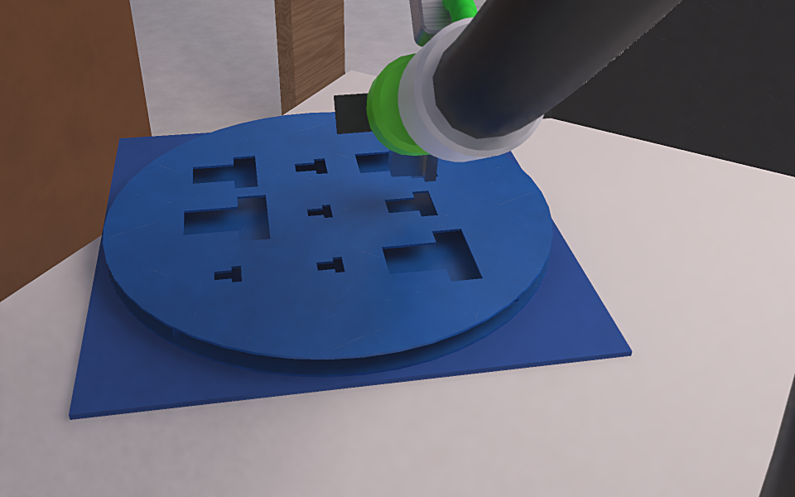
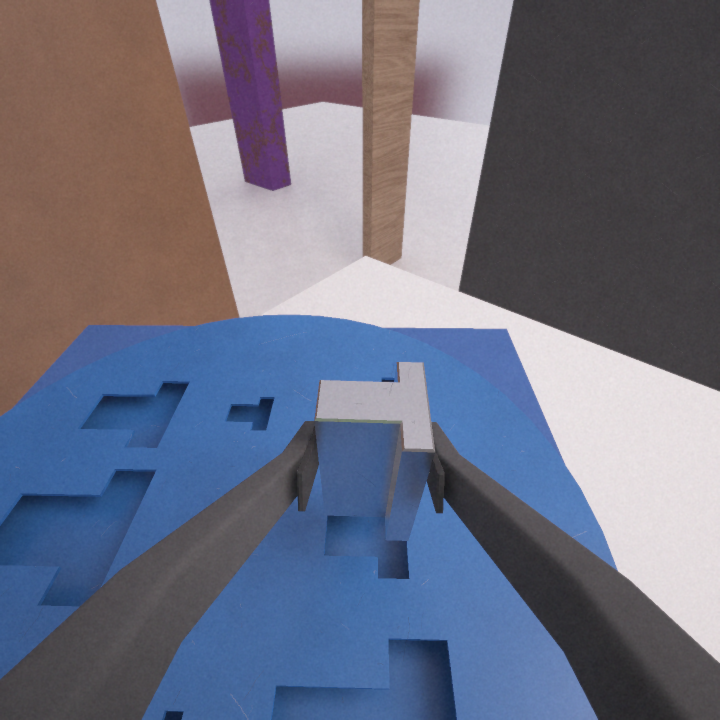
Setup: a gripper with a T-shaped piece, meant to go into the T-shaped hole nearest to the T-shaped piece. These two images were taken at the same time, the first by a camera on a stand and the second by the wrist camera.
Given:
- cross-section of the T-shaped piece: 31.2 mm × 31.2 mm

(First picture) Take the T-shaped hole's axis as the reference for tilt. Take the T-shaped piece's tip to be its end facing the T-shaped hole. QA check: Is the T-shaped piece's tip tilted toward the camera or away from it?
The tip is tilted 3° away from the camera.
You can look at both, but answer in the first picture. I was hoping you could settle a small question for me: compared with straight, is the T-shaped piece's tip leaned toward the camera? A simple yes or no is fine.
No
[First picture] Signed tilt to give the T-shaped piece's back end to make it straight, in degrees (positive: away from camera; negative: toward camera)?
+3°
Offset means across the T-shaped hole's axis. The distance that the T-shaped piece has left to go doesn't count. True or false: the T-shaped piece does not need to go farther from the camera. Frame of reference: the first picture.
True
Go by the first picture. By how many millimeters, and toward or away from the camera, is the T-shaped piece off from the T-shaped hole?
1 mm away from the camera.
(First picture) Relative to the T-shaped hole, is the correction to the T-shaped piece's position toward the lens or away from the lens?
Toward the lens
